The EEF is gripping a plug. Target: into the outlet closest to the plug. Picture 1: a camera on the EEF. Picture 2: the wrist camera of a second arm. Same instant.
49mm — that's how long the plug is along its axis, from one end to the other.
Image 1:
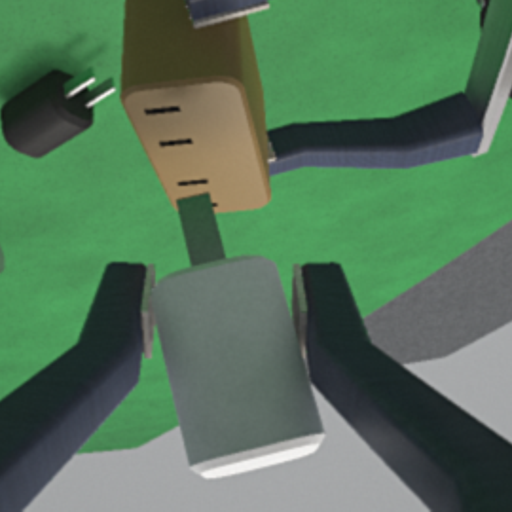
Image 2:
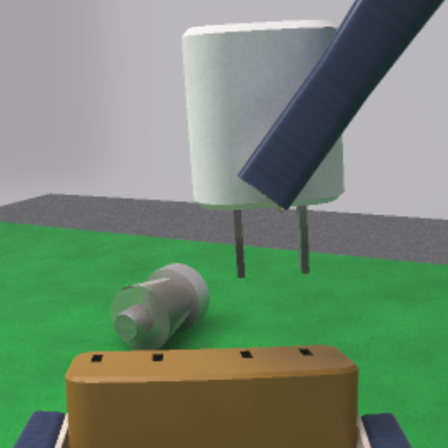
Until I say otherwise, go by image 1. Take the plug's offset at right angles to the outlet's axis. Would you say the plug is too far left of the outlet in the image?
No

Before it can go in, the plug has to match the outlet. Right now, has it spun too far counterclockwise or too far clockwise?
clockwise

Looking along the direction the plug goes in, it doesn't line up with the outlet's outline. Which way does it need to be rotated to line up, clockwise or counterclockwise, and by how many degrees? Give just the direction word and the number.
counterclockwise 6

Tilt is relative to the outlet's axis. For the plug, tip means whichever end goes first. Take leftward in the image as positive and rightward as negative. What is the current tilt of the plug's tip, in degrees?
11°

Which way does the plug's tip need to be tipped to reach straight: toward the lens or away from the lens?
Away from the lens, by 2°.

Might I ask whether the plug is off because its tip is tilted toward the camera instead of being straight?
Yes

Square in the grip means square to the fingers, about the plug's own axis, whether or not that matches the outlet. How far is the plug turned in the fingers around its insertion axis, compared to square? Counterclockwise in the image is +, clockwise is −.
3°

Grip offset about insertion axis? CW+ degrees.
-3°
